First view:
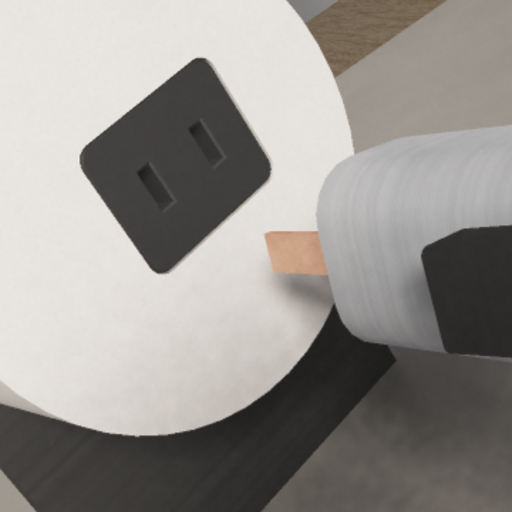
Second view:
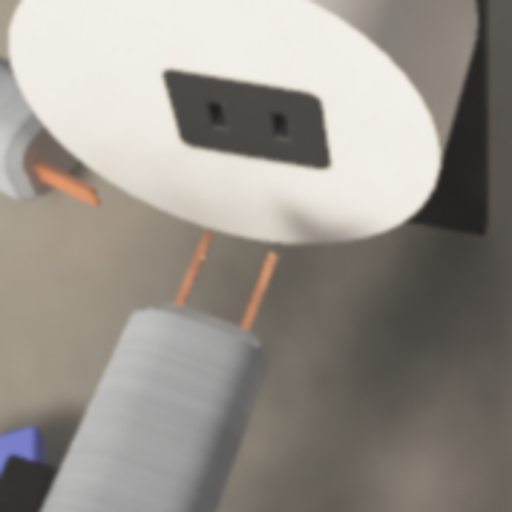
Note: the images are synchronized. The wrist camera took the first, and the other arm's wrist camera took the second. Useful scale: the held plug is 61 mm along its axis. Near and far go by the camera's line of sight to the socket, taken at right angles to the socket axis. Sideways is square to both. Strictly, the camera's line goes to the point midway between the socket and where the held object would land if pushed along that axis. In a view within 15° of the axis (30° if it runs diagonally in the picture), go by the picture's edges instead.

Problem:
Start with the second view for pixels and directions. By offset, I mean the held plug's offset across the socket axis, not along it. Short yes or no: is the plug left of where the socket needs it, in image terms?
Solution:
No
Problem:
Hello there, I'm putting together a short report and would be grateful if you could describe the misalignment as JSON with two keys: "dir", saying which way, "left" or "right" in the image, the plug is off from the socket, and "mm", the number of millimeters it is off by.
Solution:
{"dir": "right", "mm": 8}
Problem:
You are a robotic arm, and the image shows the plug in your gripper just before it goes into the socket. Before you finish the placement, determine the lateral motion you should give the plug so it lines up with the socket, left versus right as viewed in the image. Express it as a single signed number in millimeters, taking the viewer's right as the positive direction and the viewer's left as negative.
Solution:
-8 mm
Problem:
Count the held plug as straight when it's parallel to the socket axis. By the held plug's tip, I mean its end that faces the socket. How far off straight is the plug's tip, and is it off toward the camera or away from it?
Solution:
2.9°, toward the camera
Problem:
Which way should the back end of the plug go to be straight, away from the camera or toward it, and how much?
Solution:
Toward the camera, 2.9 degrees.
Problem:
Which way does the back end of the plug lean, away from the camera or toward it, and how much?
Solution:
Away from the camera, 2.9 degrees.
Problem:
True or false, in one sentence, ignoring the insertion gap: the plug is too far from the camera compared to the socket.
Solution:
True, it is too far from the camera.
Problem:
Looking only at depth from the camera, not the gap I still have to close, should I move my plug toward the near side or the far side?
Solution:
Toward the near side.
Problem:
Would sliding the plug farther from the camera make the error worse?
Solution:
Yes
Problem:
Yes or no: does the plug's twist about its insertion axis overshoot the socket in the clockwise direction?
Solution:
Yes
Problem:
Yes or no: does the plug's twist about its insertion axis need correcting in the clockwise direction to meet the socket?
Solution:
No
